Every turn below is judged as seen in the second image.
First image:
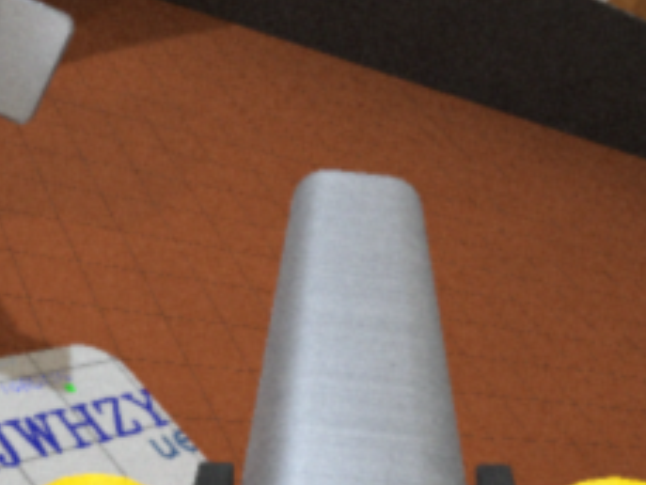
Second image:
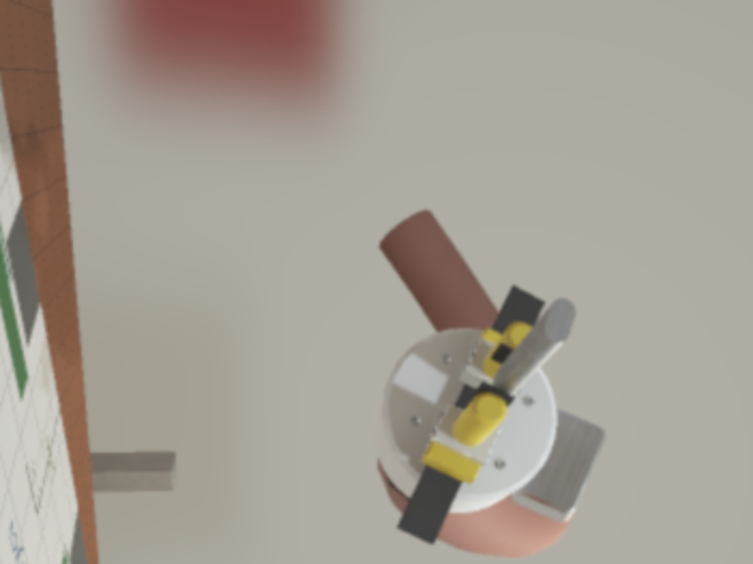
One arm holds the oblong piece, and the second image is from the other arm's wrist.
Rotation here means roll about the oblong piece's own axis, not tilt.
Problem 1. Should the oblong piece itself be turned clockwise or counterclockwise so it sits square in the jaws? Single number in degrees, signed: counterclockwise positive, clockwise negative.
-6
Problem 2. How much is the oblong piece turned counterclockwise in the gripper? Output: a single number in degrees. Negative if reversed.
+6
